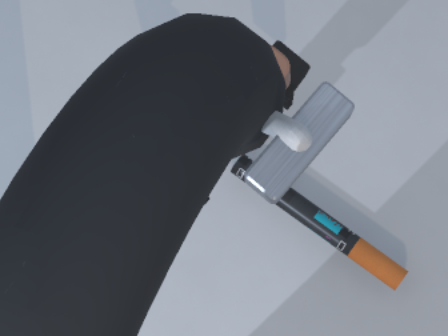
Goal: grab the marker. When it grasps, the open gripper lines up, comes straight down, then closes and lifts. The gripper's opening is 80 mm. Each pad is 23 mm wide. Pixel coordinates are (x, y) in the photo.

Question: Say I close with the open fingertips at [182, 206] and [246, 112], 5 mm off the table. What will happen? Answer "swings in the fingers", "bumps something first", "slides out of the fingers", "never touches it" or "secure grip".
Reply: never touches it
